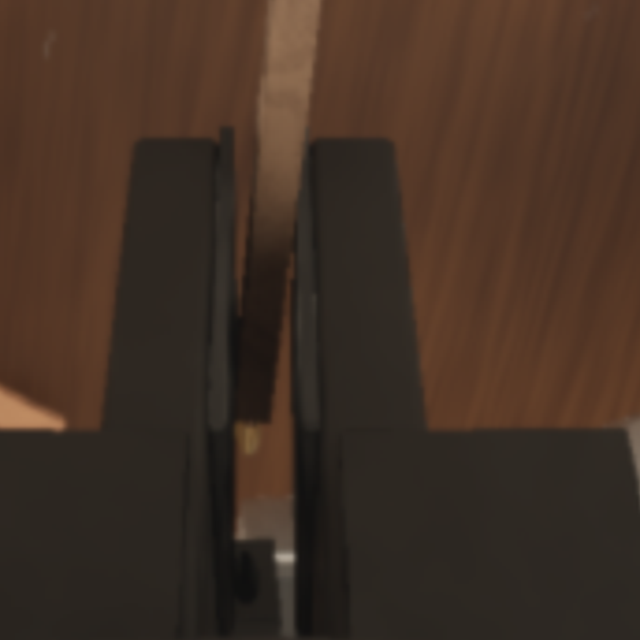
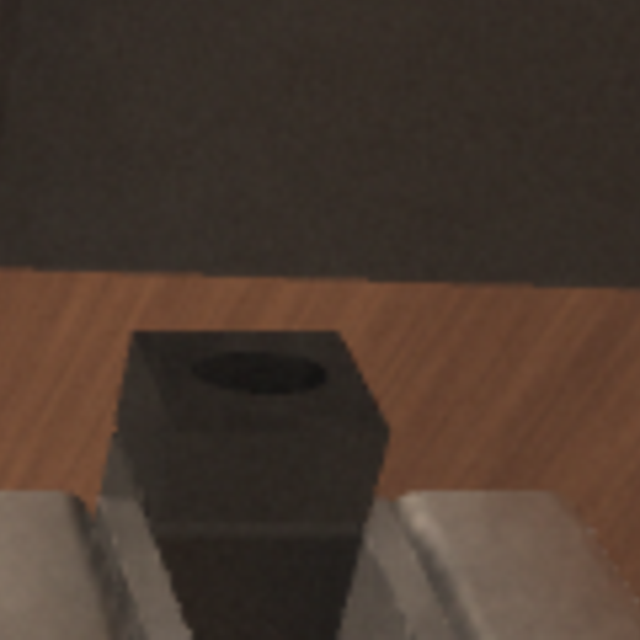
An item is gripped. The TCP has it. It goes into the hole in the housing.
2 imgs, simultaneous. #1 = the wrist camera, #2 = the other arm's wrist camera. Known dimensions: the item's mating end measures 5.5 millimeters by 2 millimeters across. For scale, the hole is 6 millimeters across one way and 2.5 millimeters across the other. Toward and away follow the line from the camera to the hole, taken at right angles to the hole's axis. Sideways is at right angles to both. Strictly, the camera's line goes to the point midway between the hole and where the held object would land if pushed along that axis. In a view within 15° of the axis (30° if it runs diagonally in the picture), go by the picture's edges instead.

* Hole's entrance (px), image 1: (244, 577)
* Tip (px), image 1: (248, 432)
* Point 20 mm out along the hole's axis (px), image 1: (249, 421)
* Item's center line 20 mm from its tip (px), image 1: (267, 243)
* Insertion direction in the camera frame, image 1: [-0.03, 0.74, 0.67]
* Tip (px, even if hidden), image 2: (464, 174)
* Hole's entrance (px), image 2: (260, 372)
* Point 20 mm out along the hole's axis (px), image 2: (343, 12)
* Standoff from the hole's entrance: 1.2 cm
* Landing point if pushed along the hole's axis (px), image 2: (410, 380)
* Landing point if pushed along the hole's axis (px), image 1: (245, 521)

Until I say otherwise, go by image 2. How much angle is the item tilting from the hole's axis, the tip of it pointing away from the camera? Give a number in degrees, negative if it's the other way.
2

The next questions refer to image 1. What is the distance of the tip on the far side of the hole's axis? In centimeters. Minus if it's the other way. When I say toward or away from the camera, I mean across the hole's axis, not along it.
0.6
